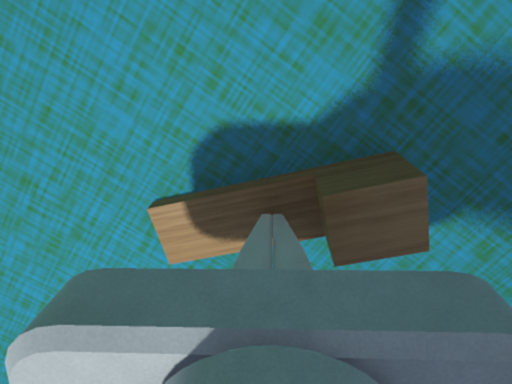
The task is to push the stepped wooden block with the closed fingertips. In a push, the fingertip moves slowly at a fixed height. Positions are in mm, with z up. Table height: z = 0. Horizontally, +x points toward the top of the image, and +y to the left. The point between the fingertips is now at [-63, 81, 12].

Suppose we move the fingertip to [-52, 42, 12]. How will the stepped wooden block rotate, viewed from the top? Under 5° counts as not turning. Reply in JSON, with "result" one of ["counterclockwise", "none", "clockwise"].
{"result": "none"}

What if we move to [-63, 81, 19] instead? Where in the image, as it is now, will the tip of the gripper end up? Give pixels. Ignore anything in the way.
[271, 225]

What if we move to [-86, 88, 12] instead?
[259, 255]

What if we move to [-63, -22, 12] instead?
[473, 223]
